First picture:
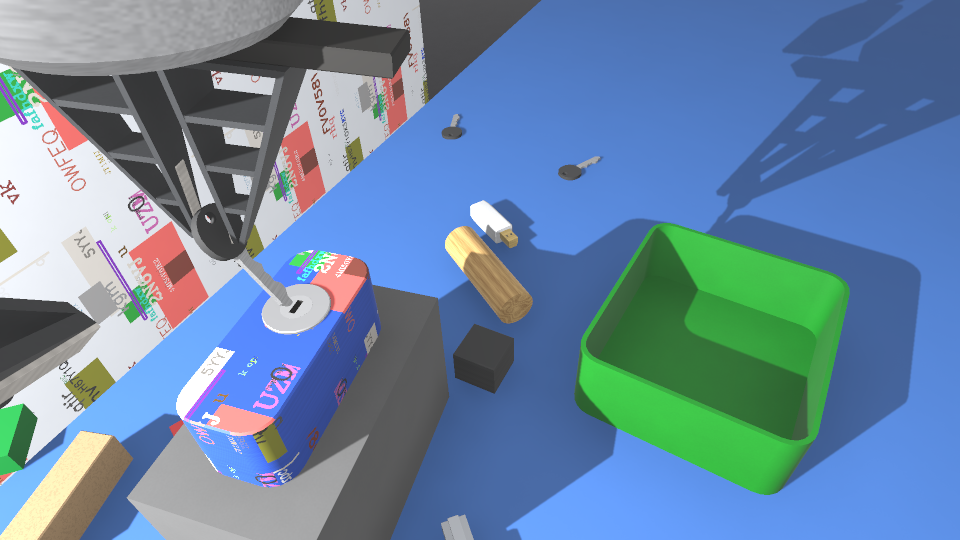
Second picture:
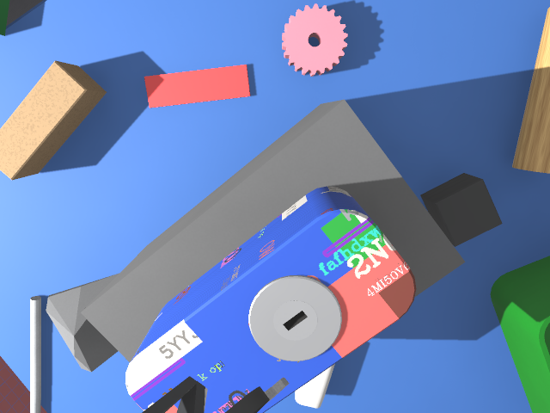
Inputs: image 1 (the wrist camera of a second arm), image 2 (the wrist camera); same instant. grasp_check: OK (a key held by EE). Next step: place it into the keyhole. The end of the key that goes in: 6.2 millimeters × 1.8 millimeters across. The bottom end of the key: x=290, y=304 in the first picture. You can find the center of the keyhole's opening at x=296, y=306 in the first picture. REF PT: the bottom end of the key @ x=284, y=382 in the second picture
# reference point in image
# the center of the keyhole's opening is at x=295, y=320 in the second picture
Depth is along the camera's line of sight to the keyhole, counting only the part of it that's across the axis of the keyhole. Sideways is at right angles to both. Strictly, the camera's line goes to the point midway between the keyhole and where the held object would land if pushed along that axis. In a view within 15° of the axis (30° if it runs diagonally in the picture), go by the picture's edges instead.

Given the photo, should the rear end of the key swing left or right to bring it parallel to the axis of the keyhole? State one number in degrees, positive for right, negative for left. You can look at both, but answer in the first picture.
22
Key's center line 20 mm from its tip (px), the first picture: x=251, y=263
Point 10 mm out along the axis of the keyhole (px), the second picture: x=296, y=340
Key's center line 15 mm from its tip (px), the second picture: x=263, y=399
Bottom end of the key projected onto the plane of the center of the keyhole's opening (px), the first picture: x=298, y=327
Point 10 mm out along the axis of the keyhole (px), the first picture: x=289, y=288
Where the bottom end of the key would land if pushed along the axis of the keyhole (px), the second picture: x=283, y=354

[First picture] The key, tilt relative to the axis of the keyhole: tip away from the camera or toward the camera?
Toward

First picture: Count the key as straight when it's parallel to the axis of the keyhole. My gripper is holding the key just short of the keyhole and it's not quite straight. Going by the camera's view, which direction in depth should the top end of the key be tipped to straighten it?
Toward the camera
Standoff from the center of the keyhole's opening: 12 mm
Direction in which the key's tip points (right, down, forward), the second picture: [0.33, 0.16, 0.93]
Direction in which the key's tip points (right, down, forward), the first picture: [0.50, 0.71, 0.49]
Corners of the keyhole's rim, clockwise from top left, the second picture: x=282, y=324, x=302, y=310, x=307, y=316, x=288, y=330

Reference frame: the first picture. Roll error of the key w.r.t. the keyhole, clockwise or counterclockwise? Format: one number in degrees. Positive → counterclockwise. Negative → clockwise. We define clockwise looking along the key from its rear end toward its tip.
8

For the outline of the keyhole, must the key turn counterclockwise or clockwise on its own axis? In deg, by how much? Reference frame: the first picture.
8° clockwise

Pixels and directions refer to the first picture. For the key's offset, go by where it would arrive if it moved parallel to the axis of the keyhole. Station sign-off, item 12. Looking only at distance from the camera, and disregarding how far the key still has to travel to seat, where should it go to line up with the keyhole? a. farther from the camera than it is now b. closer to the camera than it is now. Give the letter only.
a

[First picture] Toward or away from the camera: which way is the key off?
Toward the camera

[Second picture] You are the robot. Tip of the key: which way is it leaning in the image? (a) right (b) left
a

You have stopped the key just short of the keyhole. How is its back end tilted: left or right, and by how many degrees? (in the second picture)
Left, 18°
